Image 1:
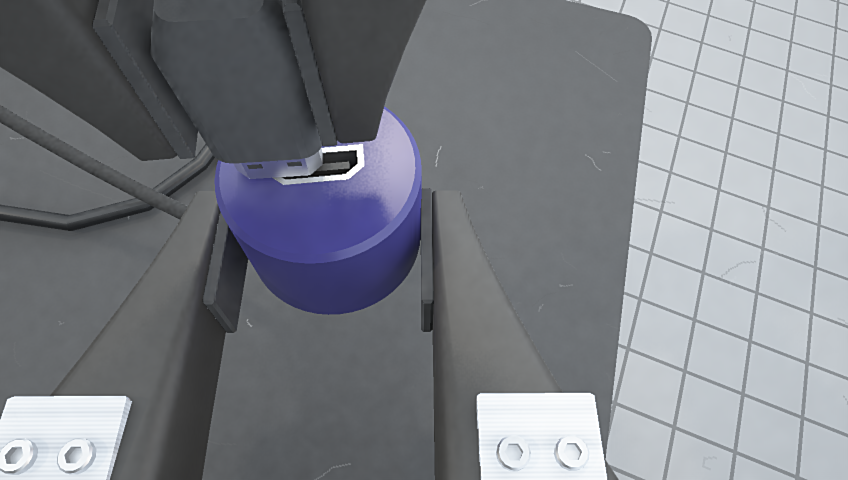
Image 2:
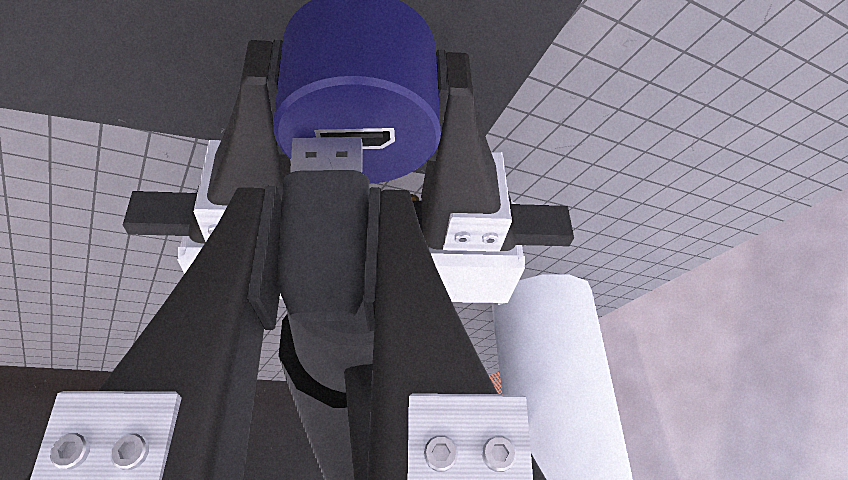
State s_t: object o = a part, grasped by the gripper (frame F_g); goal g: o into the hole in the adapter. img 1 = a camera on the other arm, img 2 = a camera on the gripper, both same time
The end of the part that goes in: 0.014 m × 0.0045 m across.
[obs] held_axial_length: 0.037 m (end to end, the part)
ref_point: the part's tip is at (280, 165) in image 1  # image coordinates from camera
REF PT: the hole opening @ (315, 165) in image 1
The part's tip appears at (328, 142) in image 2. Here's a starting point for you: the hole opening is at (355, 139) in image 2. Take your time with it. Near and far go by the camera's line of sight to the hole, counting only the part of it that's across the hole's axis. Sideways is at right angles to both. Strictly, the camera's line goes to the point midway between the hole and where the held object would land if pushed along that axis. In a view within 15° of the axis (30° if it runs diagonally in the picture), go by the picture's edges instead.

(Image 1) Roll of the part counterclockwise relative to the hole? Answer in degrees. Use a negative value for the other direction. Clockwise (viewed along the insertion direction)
-1
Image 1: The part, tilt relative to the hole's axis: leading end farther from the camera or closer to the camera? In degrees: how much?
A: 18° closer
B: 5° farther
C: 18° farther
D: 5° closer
B
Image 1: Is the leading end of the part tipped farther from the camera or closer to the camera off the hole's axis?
Farther
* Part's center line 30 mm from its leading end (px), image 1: (228, 43)
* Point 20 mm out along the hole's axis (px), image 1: (292, 82)
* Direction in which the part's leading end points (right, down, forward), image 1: [-0.03, 0.36, 0.93]
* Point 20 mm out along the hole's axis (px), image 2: (353, 221)
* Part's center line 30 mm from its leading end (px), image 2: (323, 279)
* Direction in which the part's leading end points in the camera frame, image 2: [-0.04, -0.92, 0.39]
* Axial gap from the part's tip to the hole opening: 0.7 mm
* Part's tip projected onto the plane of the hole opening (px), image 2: (328, 139)
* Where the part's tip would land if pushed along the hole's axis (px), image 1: (281, 168)
